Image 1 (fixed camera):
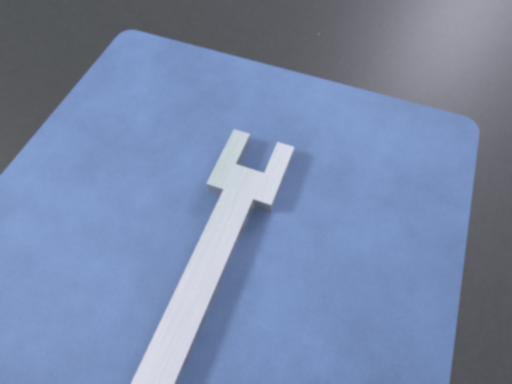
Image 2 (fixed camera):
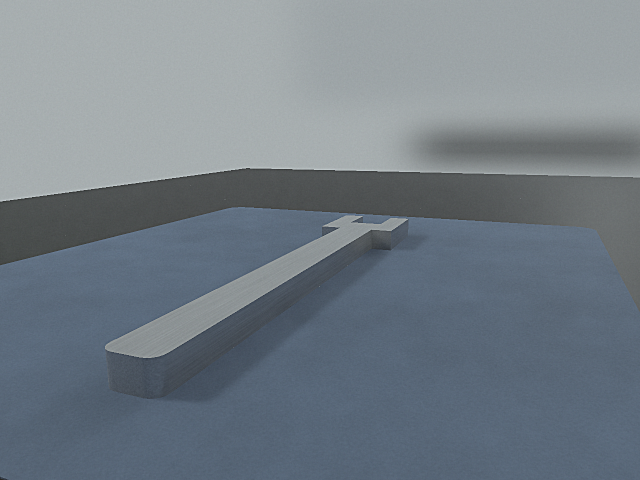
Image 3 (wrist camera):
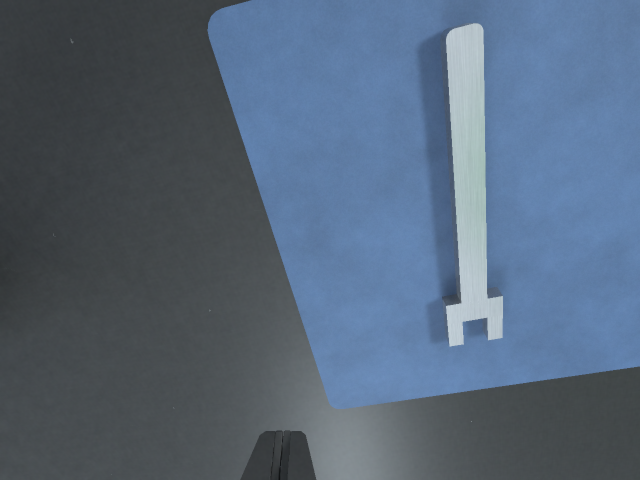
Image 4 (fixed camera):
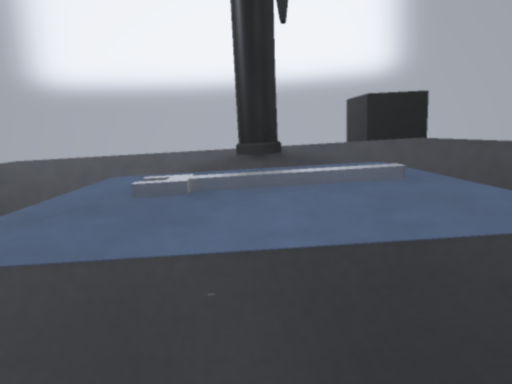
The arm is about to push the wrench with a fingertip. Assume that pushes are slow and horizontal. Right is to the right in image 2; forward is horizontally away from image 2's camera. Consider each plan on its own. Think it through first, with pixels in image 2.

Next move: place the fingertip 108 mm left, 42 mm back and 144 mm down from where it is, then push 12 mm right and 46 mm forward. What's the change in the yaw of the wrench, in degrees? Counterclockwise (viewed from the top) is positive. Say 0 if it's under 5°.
Center of mass: (315, 262)
Path: (178, 386) to (256, 314)
The line of the push goes through the center of mass.
That leaves almost no lever to turn it.
Answer: 0

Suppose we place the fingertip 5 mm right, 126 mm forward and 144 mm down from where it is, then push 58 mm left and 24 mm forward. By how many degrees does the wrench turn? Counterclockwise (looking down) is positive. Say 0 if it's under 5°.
Center of mass: (315, 262)
Path: (469, 234) to (358, 226)
Looking along the push, its line passes 82 mm right of the center of mass.
Pushing on the right turns it counterclockwise.
Answer: 14

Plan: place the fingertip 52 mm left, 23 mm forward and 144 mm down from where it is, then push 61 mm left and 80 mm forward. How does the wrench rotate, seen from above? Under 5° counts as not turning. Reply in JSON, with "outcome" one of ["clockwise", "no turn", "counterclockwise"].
Center of mass: (315, 262)
Path: (388, 294) to (244, 245)
Looking along the push, its line passes 9 mm left of the center of mass.
Pushing on the left turns it clockwise.
Answer: {"outcome": "clockwise"}

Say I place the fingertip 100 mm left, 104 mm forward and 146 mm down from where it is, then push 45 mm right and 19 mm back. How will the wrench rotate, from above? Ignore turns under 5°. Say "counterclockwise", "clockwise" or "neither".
Center of mass: (315, 262)
Path: (273, 247) to (366, 256)
Looking along the push, its line passes 22 mm left of the center of mass.
Pushing on the left turns it clockwise.
Answer: clockwise

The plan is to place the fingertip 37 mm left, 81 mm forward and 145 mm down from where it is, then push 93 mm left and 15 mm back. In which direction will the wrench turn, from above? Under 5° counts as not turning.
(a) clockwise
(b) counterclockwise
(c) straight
Center of mass: (315, 262)
Path: (405, 257) to (195, 266)
Looking along the push, its line passes 3 mm right of the center of mass.
The fingertip meets that side 31° from head-on, so it slides along it, and the force ends up right of the center of mass.
That turns it counterclockwise.
Answer: b

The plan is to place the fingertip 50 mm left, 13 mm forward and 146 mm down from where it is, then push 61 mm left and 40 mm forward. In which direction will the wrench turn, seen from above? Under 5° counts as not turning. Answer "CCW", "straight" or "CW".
Center of mass: (315, 262)
Path: (398, 308) to (232, 275)
Looking along the push, its line passes 34 mm left of the center of mass.
Pushing on the left turns it clockwise.
Answer: CW

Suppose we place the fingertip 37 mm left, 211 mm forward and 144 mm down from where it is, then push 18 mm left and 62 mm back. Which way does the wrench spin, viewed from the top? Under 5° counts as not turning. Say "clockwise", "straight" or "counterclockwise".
Center of mass: (315, 262)
Path: (375, 211) to (355, 227)
The line of the push goes through the center of mass.
That leaves almost no lever to turn it.
Answer: straight
